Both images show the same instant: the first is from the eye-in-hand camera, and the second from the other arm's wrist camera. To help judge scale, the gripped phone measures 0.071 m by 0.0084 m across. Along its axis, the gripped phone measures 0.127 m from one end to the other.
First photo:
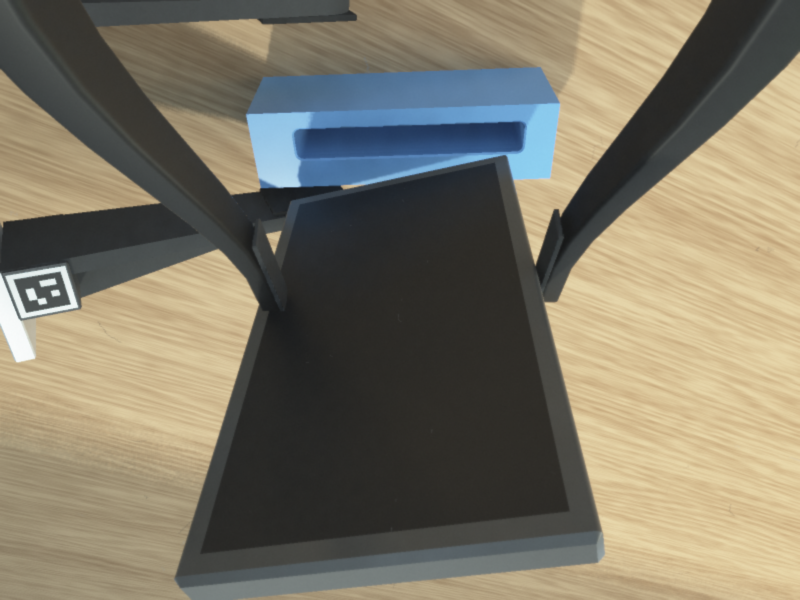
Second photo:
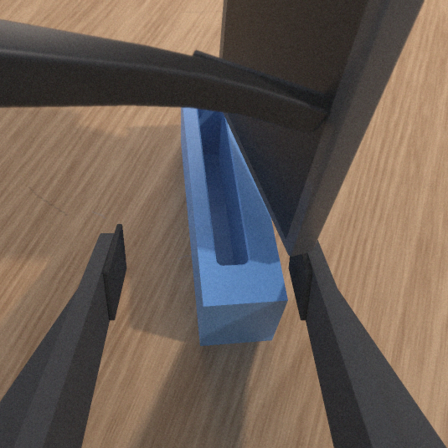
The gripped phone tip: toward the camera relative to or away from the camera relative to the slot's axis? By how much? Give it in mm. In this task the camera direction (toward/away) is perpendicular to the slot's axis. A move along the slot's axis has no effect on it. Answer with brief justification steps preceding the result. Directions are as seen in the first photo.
The first photo: tip at (398, 187), slot at (409, 141)
The second photo: tip at (259, 167), slot at (220, 174)
Let g be the gap along the axis, d the offset away from the first photo's camera, and s the offset to the right in the first photo
s ≈ -4.0 mm
In the first photo it looks 14.3 mm out along the axis: 0.42 g + 0.91 d + 0.02 s = 14.3
In the second photo it looks 3.5 mm out along the axis: 0.64 g + 0.14 d + 0.75 s = 3.5
Solving: g = 7.5 mm, d = 12.4 mm
Final answer: 12.4 mm away
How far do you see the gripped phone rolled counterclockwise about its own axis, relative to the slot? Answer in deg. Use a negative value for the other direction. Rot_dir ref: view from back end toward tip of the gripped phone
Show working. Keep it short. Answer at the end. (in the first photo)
Across its tip, its midline runs from (297, 209) to (504, 165)
Matched to the slot, that would run from (292, 189) to (505, 185)
So it's rolled about 12° counterclockwise
Final answer: 12
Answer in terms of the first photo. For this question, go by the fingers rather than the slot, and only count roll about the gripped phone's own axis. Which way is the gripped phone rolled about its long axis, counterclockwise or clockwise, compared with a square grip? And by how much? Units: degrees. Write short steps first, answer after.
Across its tip, its midline runs from (297, 209) to (504, 165)
Square in the fingers, that would run from (292, 189) to (505, 185)
So it's rolled about 12° counterclockwise
Final answer: 12° counterclockwise
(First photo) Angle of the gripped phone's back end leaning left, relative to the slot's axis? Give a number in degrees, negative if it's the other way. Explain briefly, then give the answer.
Tip at (398, 187)
50 mm back along its center line: (393, 283)
If it were straight, that would be at (399, 283)
The difference has a component of 5.4 px left
At about 3.87 px/mm, that's 5.4 / 3.87 = 1.4 mm
Its back end leans asin(1.4 / 50) = 2° that way, so its tip points right
Final answer: 2
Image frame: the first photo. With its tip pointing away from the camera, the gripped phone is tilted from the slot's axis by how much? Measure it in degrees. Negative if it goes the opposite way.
0
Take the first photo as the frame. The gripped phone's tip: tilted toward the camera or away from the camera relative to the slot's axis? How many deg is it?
0°
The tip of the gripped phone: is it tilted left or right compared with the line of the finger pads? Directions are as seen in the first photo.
Right
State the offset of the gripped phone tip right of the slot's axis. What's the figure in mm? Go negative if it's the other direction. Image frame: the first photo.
-4.0
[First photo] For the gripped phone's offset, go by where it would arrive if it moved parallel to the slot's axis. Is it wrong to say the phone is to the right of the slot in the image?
Yes
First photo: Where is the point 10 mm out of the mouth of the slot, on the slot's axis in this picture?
(410, 155)
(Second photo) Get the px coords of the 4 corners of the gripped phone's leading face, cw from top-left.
(219, 99), (233, 97), (308, 250), (290, 254)
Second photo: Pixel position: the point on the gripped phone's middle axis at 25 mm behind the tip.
(270, 114)
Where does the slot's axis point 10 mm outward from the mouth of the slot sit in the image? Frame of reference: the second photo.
(222, 155)
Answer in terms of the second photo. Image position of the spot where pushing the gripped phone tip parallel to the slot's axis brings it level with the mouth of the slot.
(256, 181)
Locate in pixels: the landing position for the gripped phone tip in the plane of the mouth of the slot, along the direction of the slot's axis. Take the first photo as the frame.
(398, 176)
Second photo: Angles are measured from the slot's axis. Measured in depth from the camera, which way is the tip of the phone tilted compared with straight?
Away from the camera
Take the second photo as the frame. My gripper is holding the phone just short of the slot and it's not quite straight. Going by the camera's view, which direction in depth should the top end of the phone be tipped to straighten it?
Away from the camera
